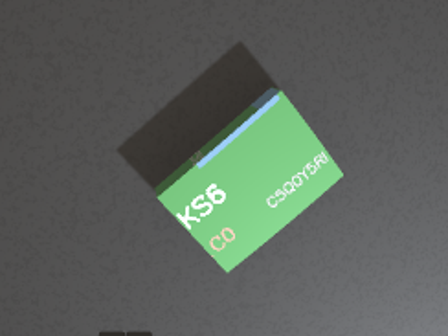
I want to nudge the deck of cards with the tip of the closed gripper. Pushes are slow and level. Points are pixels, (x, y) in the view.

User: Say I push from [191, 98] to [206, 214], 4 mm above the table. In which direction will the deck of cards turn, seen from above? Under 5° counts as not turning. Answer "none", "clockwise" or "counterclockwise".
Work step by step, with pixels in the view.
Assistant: In the view, it goes mostly down.
The center of mass is at [250, 181].
The push's line passes left of the center of mass.
Pushing down, left of the center of mass, turns it counterclockwise.
Answer: counterclockwise
